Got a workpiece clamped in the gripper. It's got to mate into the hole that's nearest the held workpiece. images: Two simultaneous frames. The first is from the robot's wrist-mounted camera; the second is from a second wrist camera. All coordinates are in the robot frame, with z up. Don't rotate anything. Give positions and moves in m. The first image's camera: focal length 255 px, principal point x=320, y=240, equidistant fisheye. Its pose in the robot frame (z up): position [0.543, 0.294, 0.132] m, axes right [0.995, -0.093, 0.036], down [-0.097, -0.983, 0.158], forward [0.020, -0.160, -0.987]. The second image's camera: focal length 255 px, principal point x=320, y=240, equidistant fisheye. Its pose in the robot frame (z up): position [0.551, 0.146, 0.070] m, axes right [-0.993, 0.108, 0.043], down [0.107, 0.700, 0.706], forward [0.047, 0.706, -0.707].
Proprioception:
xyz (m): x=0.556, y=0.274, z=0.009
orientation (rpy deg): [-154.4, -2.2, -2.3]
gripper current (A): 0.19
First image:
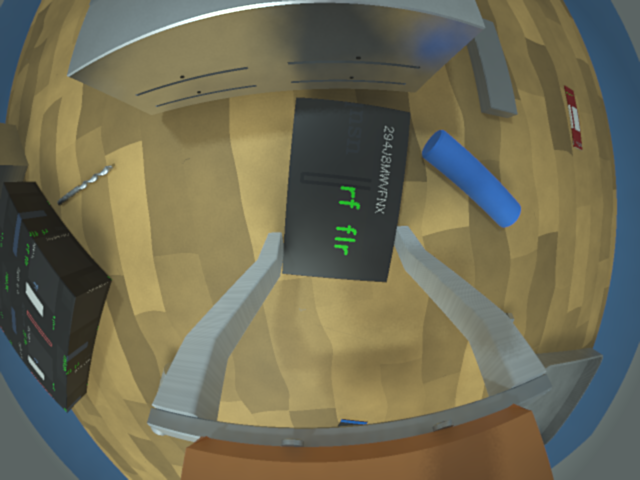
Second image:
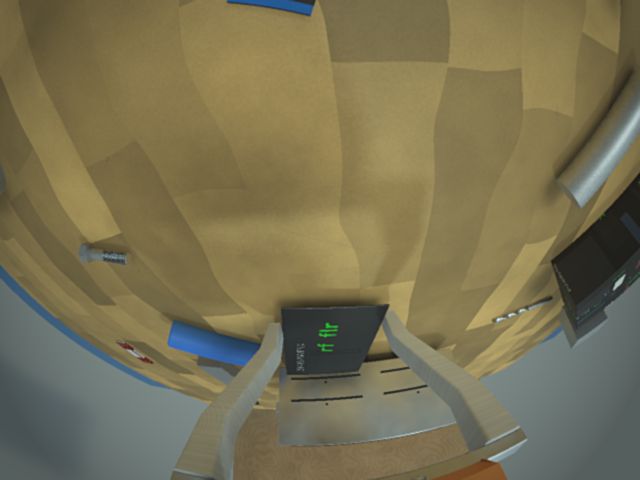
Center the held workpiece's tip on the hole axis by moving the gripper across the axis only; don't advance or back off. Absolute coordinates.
x=0.555, y=0.274, z=0.009
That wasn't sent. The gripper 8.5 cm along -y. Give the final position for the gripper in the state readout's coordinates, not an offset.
x=0.556, y=0.189, z=0.009
